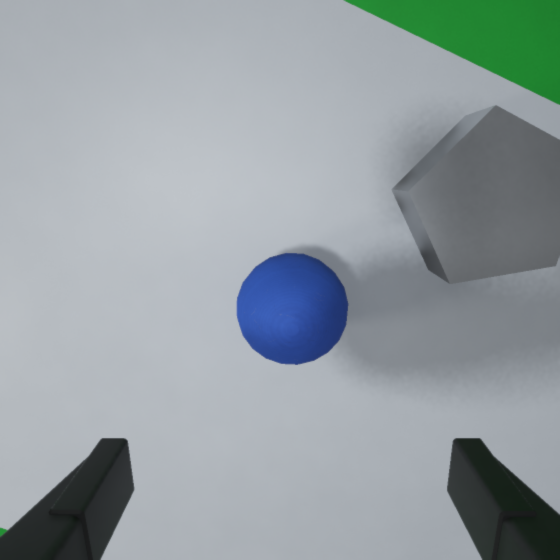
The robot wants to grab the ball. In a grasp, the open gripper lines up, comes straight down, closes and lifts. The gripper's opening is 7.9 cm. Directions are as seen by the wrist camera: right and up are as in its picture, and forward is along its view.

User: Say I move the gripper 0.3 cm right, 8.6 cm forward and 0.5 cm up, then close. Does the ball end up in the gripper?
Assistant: No.
